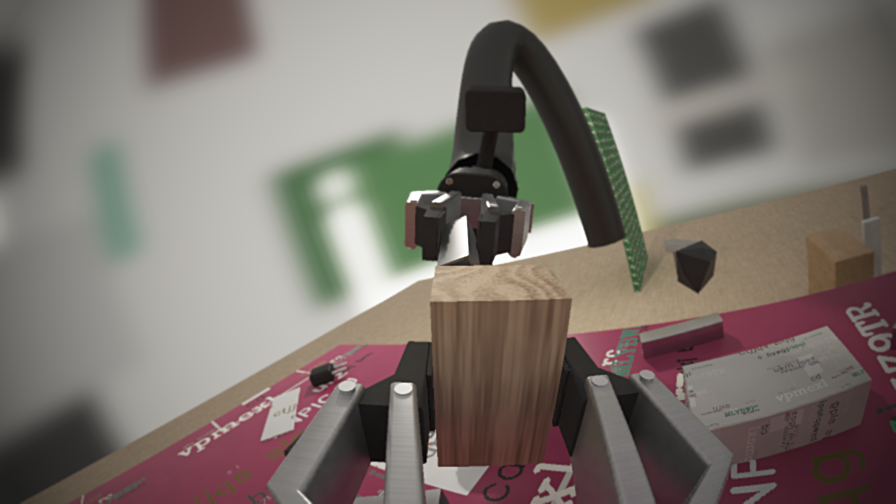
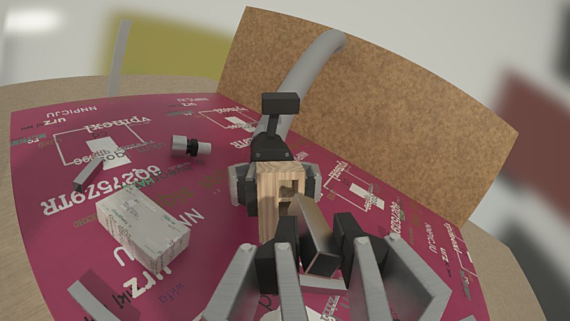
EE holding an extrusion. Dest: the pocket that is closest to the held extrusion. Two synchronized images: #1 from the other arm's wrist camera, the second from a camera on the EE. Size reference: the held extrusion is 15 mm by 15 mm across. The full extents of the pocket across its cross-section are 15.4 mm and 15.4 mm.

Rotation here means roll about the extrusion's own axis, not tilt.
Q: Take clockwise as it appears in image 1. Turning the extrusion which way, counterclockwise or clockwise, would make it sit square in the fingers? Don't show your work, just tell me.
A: clockwise

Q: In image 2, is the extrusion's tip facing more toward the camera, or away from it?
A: away

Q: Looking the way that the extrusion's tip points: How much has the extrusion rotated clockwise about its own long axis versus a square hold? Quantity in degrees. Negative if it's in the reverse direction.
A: +25.9

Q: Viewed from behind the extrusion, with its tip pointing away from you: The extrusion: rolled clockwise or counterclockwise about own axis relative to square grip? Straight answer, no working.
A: clockwise

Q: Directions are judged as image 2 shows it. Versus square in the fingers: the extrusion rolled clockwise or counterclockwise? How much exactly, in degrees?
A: clockwise, 25.9 deg
